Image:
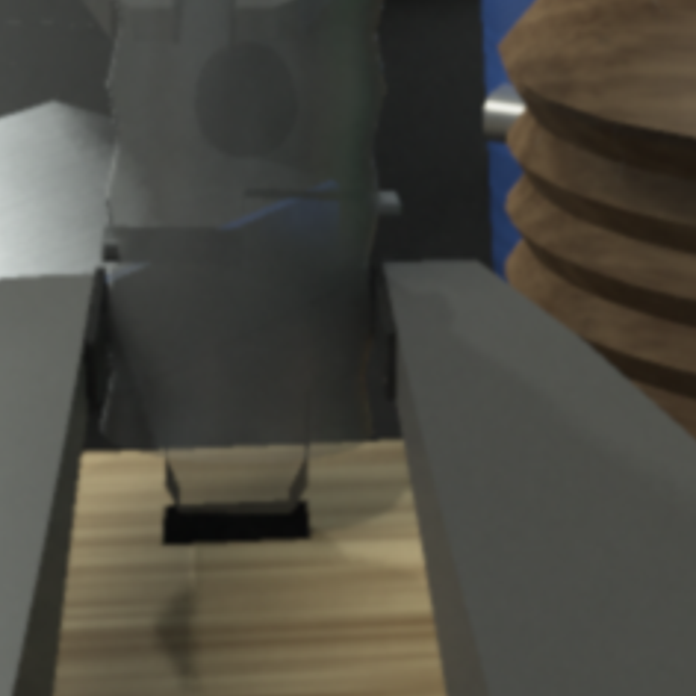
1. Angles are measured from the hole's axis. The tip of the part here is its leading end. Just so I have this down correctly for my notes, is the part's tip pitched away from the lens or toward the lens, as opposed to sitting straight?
Toward
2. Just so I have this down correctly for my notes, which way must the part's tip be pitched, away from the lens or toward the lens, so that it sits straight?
Away
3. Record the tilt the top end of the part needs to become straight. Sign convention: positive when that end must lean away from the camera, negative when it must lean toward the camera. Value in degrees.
-6°
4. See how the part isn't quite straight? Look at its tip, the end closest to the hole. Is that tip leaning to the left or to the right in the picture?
Left
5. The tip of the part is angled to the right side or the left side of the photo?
It is angled to the left side.
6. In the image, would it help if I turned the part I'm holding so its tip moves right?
Yes
